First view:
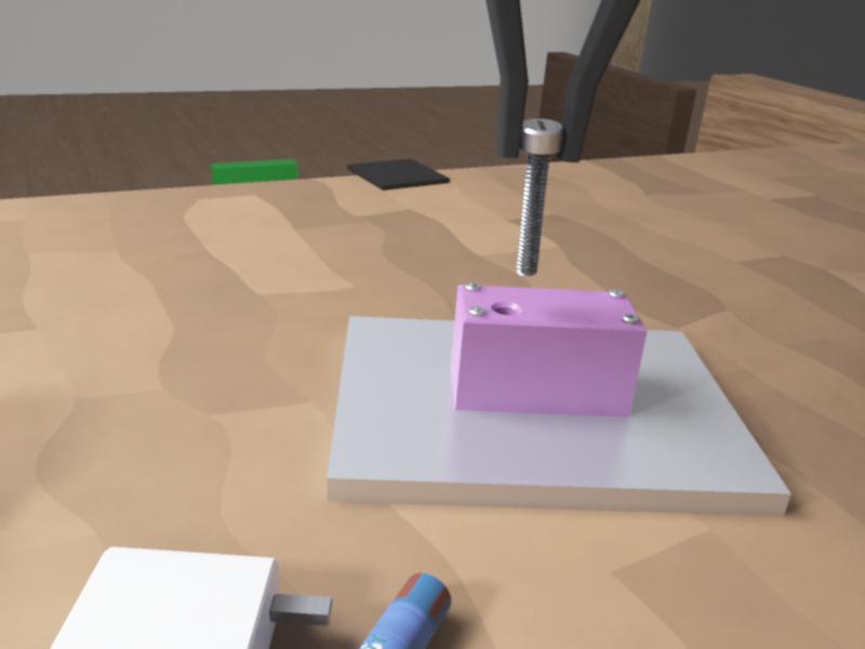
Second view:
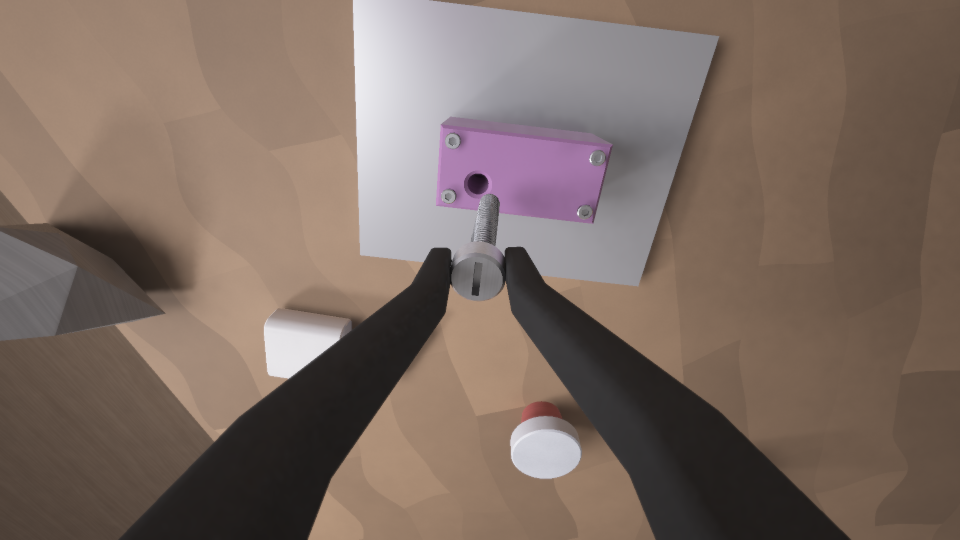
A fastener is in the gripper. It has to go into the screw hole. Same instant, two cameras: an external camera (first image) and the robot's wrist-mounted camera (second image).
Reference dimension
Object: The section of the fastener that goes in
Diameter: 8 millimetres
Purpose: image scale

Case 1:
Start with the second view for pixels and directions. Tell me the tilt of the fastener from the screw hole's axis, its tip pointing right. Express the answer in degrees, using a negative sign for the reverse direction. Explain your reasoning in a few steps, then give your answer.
Tip at x=489, y=202
50 mm back along its center line: x=478, y=269
If it were straight, that would be at x=487, y=254
The difference has a component of 9.3 px left
At about 3.67 px/mm, that's 9.3 / 3.67 = 2.5 mm
Its rear end leans asin(2.5 / 50) = 3° that way, so its tip points right
Final answer: 3
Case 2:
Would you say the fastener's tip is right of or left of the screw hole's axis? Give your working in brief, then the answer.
Tip at x=489, y=202, screw hole at x=477, y=184
Gap along the axis ≈ 16.3 mm
Pushed straight in, it lands at x=490, y=192
Its miss has a component of 12.3 px right
Scale that way ≈ 2.38 px/mm
Offset = 12.3 / 2.38 = 5.2 mm
Final answer: right
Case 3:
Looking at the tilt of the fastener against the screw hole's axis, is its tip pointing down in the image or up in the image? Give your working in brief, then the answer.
Tip at x=489, y=202
50 mm back along its center line: x=478, y=269
If it were straight, that would be at x=487, y=254
The difference has a component of 14.8 px down in the image
At about 3.34 px/mm, that's 14.8 / 3.34 = 4.4 mm
Its rear end leans asin(4.4 / 50) = 5° that way, so its tip points up in the image
Final answer: up
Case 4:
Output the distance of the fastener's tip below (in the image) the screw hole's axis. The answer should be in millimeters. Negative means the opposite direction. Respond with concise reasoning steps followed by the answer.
Tip at x=489, y=202, screw hole at x=477, y=184
Gap along the axis ≈ 16.3 mm
Pushed straight in, it lands at x=490, y=192
Its miss has a component of 7.2 px down in the image
Scale that way ≈ 2.36 px/mm
Offset = 7.2 / 2.36 = 3.1 mm
Final answer: 3.1
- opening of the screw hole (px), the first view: x=506, y=308
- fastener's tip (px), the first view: x=526, y=272
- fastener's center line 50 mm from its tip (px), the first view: x=540, y=141
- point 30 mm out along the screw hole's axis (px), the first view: x=515, y=234
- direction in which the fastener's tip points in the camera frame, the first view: [-0.03, 0.84, 0.54]
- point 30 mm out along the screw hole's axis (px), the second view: x=474, y=205
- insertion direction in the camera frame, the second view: [0.03, -0.43, 0.90]
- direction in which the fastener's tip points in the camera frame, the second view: [0.08, -0.51, 0.86]
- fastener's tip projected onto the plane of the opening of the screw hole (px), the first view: x=521, y=312
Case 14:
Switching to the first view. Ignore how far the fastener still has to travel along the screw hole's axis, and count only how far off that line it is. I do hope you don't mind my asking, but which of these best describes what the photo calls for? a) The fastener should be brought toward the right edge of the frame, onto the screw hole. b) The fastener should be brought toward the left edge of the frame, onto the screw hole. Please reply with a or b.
b
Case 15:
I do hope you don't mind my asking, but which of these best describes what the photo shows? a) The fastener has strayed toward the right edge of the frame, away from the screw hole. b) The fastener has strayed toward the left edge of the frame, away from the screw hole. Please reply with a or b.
a
